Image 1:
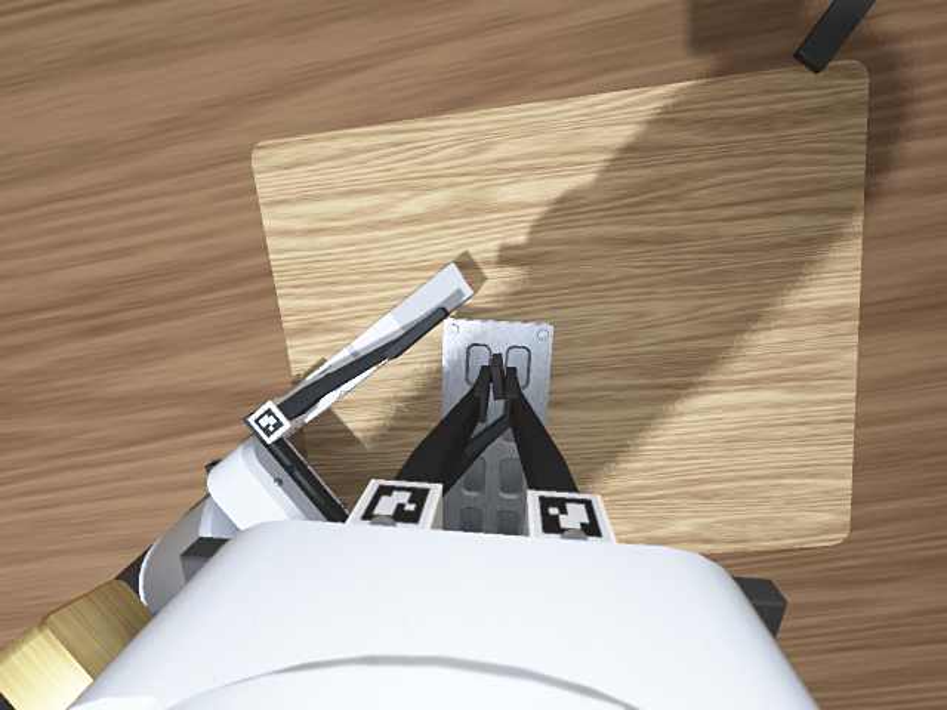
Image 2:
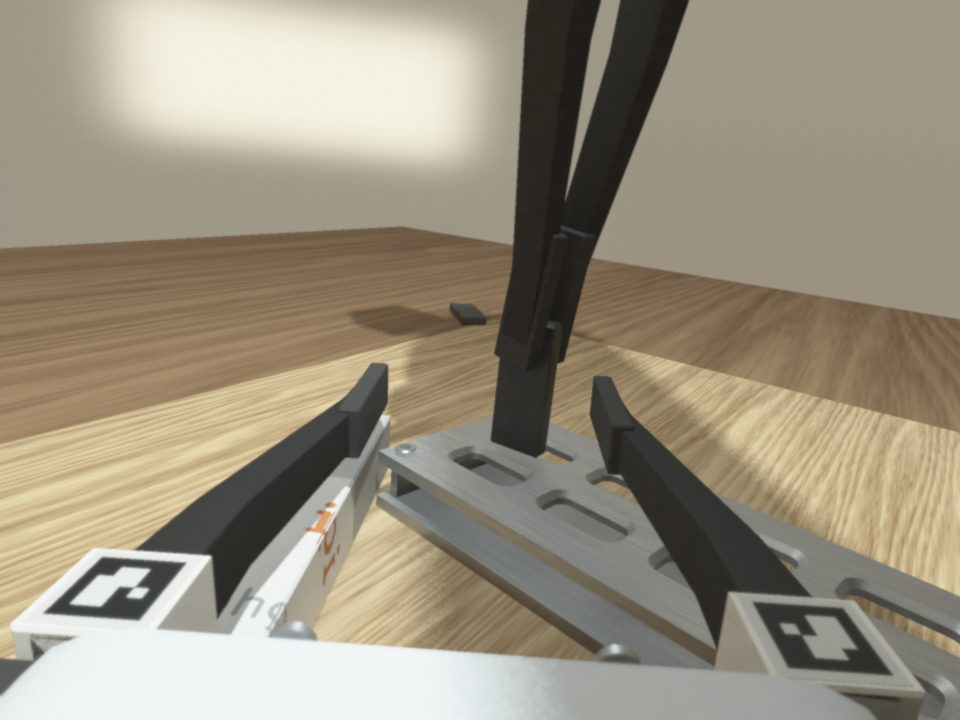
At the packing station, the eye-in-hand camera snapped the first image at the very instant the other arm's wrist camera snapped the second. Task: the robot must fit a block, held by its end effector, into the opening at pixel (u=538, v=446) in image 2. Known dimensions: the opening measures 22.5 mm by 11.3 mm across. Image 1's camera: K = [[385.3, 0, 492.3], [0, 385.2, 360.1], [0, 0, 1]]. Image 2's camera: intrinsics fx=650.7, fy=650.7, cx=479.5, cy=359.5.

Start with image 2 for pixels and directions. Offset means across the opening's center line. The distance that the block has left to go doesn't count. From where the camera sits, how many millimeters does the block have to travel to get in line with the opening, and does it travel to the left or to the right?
7 mm, to the right
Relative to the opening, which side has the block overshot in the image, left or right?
Left
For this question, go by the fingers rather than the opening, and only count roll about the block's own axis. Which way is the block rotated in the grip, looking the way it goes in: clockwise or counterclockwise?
counterclockwise
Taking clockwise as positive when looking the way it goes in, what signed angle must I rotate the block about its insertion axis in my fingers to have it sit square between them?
10.6°
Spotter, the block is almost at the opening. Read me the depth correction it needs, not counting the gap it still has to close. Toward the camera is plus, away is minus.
-8 mm
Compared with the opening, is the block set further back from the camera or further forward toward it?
Further forward
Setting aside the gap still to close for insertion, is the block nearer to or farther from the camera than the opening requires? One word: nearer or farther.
nearer
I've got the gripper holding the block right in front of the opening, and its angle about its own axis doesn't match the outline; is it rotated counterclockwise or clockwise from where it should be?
It's rotated 10.6° counterclockwise from where it should be.
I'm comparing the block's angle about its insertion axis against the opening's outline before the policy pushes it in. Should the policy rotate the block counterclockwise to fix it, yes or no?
No.
